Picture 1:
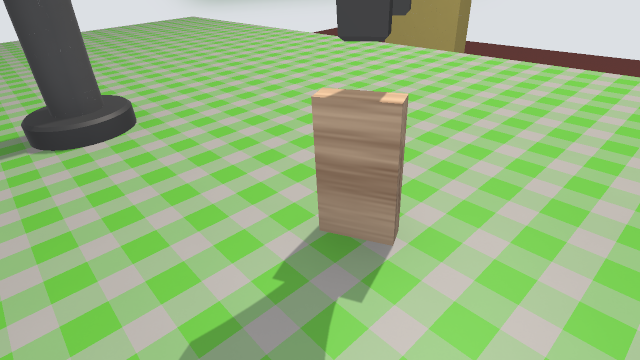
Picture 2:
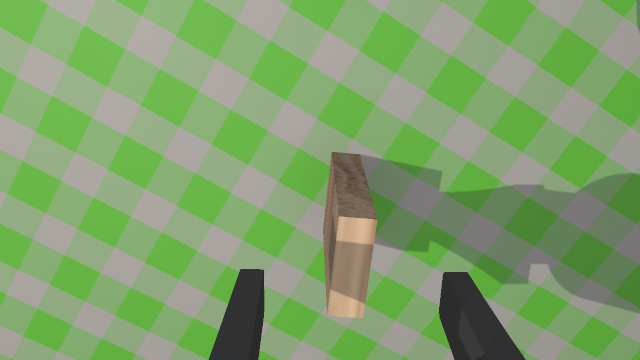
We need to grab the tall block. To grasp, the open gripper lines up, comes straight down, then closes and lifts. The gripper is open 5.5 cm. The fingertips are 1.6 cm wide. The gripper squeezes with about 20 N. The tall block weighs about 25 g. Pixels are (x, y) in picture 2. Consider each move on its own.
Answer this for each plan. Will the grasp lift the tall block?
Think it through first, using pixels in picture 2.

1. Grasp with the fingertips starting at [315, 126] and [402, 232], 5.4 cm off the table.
Way in: clear.
The fingers overlap it by 2.1 cm from their tips.
They only catch its edge, so the first finger pushes it aside.
Answer: No.

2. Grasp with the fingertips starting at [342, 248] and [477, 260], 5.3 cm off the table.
Way in: a finger hits the tall block at [329, 291].
Answer: No.

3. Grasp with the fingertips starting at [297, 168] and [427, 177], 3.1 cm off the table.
Way in: clear.
The fingers overlap it by 4.4 cm from their tips.
Width at the pads: 1.4 cm
Once gripped, the pads press on it head-on.
Weight: about 25 g
Center of mass: [345, 225], 1.9 cm horizontally from the middle of where it's gripped
The pads can hold that.
Answer: Yes.

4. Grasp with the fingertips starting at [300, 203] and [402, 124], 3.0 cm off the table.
Way in: clear.
The fingers overlap it by 4.6 cm from their tips.
They meet a corner or a slope.
That's too steep for friction to hold.
Answer: No.

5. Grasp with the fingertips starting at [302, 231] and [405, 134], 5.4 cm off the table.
Way in: clear.
The fingers overlap it by 2.1 cm from their tips.
They meet a corner or a slope.
That's too steep for friction to hold.
Answer: No.

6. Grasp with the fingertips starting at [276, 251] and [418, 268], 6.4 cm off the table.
Way in: clear.
The fingers overlap it by 1.1 cm from their tips.
Width at the pads: 1.3 cm
Once gripped, the pads press on it head-on.
Weight: about 25 g
Center of mass: [345, 225], 0.2 cm horizontally from the middle of where it's gripped
The pads can hold that.
Answer: Yes.
